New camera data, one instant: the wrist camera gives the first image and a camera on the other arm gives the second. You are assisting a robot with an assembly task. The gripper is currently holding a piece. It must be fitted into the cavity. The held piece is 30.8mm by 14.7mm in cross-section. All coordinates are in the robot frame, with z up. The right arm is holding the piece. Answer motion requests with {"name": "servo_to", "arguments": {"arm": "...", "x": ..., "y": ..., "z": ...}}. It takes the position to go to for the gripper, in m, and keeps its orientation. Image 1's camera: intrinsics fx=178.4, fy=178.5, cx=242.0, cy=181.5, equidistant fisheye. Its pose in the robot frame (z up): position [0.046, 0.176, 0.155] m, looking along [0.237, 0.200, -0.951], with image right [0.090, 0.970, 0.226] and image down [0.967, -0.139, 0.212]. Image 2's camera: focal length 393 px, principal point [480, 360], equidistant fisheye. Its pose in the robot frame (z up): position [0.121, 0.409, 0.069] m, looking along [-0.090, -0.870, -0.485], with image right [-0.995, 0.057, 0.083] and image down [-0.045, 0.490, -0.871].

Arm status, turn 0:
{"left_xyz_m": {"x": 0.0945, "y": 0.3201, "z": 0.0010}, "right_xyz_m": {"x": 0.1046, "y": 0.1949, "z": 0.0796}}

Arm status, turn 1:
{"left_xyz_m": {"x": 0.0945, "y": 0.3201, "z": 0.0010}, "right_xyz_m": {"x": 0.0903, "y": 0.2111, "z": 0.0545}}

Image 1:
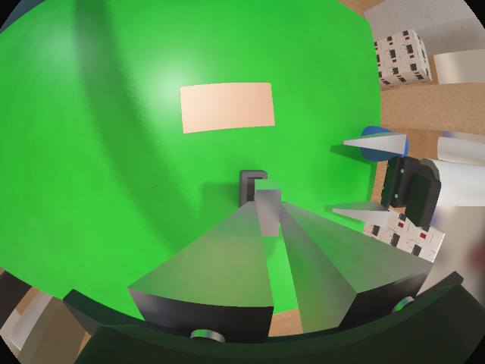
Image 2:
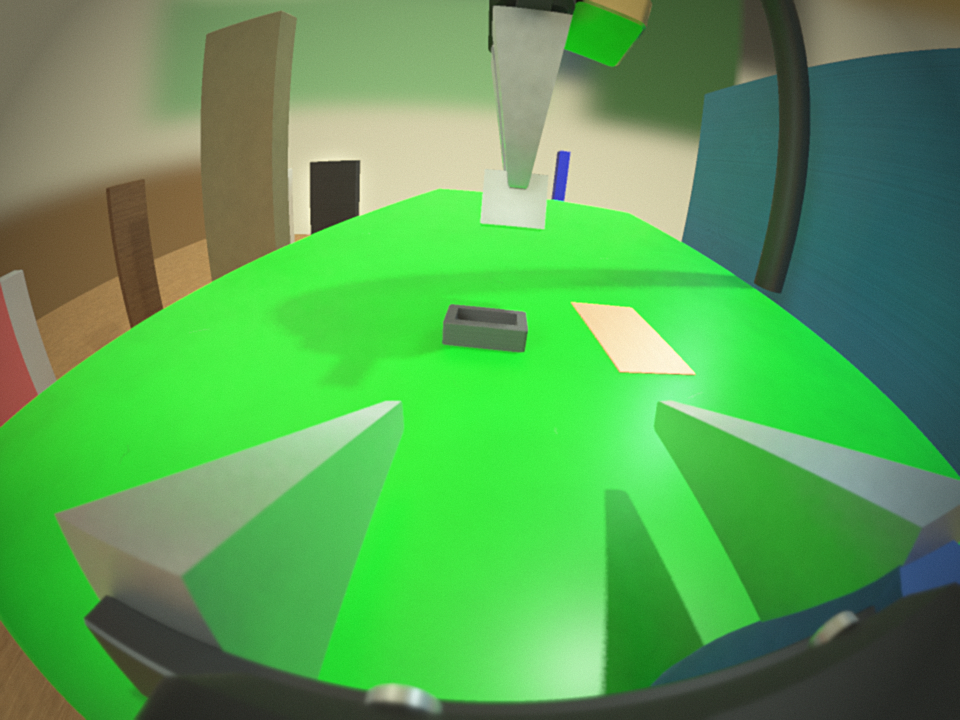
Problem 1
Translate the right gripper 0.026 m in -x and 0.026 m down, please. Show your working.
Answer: Now at {"x": 0.0903, "y": 0.2111, "z": 0.0545}
Move by {"x": -0.0260, "y": 0.0000, "z": -0.0260}
x: 0.0903 - 0.0260 = 0.0643
y: 0.2111 + 0.0000 = 0.2111
z: 0.0545 - 0.0260 = 0.0285
=> {"name": "servo_to", "arguments": {"arm": "right", "x": 0.0643, "y": 0.2111, "z": 0.0285}}

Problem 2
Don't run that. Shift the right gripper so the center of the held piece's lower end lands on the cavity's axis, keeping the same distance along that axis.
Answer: {"name": "servo_to", "arguments": {"arm": "right", "x": 0.0989, "y": 0.2169, "z": 0.0545}}
